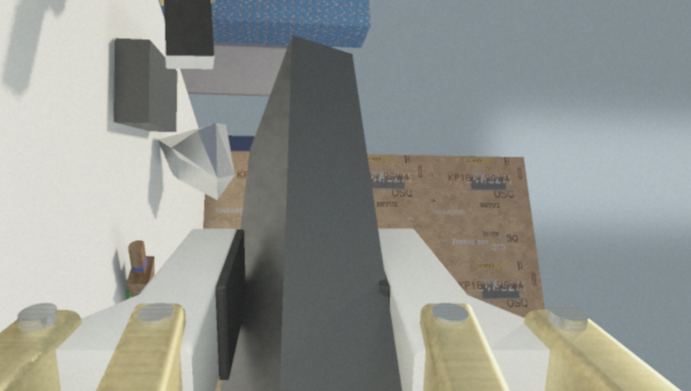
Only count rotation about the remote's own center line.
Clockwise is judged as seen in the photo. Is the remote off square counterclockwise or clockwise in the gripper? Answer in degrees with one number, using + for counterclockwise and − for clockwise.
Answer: -19.2
